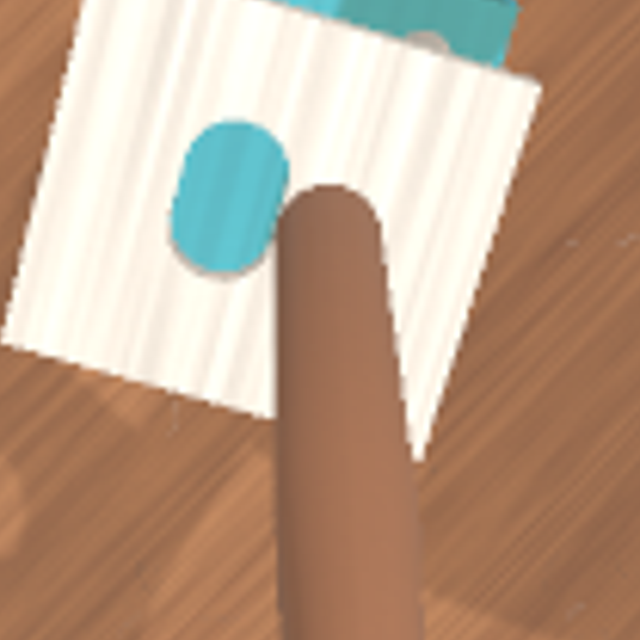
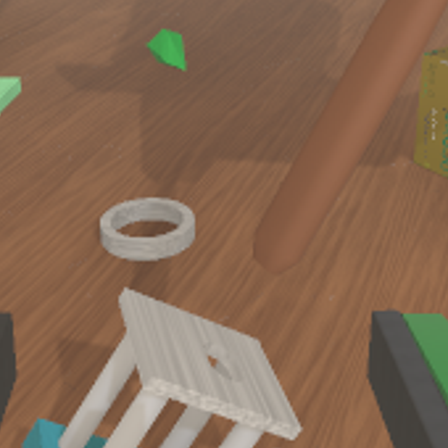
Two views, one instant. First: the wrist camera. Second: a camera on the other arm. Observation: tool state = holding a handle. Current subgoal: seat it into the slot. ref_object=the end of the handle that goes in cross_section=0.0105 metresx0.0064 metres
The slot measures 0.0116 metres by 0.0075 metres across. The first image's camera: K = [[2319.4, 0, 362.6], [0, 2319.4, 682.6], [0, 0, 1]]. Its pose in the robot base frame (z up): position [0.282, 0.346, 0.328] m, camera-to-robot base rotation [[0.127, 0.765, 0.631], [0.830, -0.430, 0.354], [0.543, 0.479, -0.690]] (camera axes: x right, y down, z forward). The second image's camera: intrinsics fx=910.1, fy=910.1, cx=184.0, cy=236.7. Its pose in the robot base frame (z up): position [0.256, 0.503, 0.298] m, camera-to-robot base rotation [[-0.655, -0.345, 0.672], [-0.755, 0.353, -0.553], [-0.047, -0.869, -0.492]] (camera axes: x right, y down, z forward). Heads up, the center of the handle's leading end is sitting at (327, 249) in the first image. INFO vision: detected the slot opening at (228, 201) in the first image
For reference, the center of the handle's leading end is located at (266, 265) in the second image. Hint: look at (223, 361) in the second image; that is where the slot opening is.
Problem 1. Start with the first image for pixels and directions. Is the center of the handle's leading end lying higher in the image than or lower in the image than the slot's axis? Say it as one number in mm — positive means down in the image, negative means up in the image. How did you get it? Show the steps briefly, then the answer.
Leading end at (327, 249), slot at (228, 201)
Gap along the axis ≈ 22.3 mm
Pushed straight in, it lands at (327, 175)
Its miss has a component of 26.0 px up in the image
Scale that way ≈ 14.21 px/mm
Offset = 26.0 / 14.21 = 1.8 mm
=> -1.8

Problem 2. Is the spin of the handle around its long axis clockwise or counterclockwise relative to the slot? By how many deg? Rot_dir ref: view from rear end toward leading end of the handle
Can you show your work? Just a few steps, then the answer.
Across its leading end, its midline runs from (295, 250) to (358, 249)
Matched to the slot, that would run from (297, 241) to (357, 258)
So it's rolled about 17° counterclockwise
=> counterclockwise, 17 deg

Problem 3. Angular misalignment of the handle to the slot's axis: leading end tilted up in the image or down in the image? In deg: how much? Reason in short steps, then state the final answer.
Leading end at (327, 249)
30 mm back along its center line: (339, 431)
If it were straight, that would be at (327, 390)
The difference has a component of 41.6 px down in the image
At about 19.28 px/mm, that's 41.6 / 19.28 = 2.2 mm
Its rear end leans asin(2.2 / 30) = 4° that way, so its leading end points up in the image
=> up, 4 deg

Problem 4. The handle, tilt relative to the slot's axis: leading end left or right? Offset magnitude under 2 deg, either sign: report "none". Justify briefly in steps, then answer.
Leading end at (327, 249)
30 mm back along its center line: (339, 431)
If it were straight, that would be at (327, 390)
The difference has a component of 12.1 px right
At about 20.05 px/mm, that's 12.1 / 20.05 = 0.6 mm
Its rear end leans asin(0.6 / 30) = 1° that way, so its leading end points left
=> none

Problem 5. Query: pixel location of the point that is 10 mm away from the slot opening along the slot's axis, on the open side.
(222, 233)

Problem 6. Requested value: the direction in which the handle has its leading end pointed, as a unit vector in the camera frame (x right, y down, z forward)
[-0.03, -0.47, 0.88]

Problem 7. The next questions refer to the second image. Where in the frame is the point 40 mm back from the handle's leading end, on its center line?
(385, 57)

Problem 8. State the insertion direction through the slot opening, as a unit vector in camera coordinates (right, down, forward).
[-0.50, 0.80, 0.32]

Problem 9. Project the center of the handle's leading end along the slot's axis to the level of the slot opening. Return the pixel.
(200, 363)
